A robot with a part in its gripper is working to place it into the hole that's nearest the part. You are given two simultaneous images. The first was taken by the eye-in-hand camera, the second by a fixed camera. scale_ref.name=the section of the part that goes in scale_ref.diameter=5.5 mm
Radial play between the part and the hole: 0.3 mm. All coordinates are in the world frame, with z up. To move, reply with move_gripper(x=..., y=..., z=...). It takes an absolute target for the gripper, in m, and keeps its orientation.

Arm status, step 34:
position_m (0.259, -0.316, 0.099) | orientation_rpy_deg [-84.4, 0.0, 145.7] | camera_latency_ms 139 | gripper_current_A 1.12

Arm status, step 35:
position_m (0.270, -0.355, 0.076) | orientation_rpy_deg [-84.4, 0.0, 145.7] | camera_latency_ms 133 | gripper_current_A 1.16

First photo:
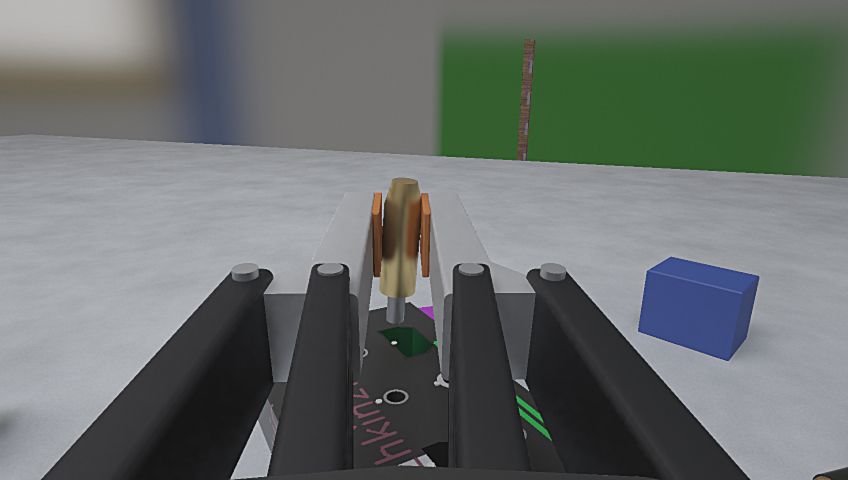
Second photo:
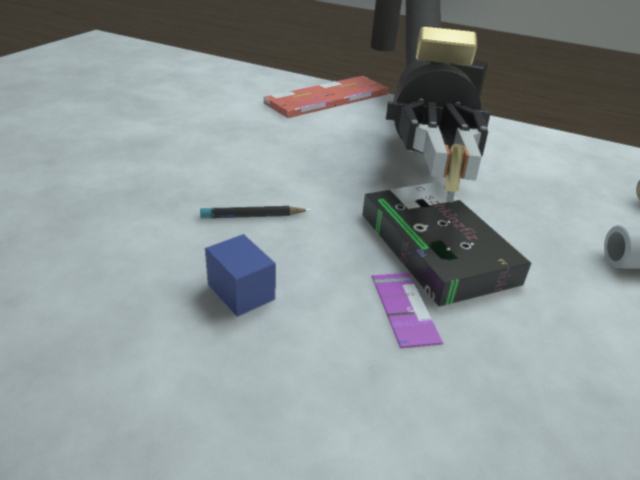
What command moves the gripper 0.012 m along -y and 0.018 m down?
move_gripper(x=0.270, y=-0.367, z=0.058)
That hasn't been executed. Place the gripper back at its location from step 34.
move_gripper(x=0.259, y=-0.316, z=0.099)
